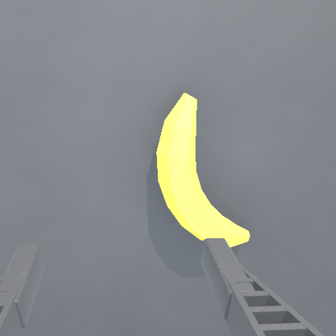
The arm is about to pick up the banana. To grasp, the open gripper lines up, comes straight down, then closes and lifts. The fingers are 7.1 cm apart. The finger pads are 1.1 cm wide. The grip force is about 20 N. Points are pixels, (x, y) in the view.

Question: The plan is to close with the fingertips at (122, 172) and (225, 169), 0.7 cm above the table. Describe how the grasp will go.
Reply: It's held firmly, and lifts cleanly.
